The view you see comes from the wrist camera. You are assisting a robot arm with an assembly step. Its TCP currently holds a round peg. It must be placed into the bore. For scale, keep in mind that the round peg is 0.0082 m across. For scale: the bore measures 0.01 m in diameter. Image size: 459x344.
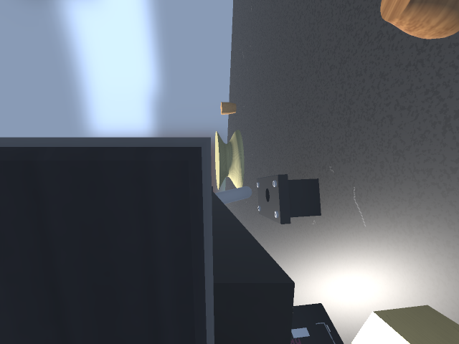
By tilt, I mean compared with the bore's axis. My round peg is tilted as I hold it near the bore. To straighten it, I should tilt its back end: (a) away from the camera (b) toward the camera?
a
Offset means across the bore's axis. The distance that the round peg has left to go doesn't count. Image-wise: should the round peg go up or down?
Down
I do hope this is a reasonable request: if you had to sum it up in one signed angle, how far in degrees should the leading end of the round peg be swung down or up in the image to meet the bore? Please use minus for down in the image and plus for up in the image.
-9°
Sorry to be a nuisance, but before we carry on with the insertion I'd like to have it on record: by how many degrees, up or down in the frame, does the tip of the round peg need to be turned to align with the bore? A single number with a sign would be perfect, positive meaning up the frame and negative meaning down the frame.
-9°
